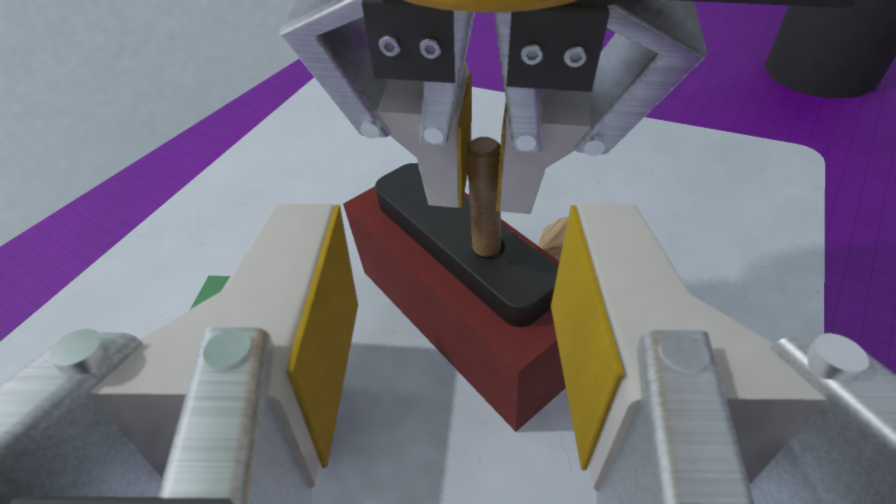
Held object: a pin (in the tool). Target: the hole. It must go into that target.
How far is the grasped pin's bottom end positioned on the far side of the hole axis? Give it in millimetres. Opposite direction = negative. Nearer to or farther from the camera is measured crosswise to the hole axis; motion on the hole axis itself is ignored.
-1.3
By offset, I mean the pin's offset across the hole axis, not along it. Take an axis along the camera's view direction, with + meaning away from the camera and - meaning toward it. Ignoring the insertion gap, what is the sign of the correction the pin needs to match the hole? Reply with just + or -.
+
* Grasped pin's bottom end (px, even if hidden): (486, 247)
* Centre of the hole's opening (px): (488, 246)
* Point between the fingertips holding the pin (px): (483, 181)
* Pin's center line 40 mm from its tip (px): (483, 147)
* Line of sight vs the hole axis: 42.7 deg
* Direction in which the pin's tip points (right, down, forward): [0.08, 0.67, 0.74]
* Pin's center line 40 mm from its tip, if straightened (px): (483, 147)
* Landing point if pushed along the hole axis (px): (486, 249)
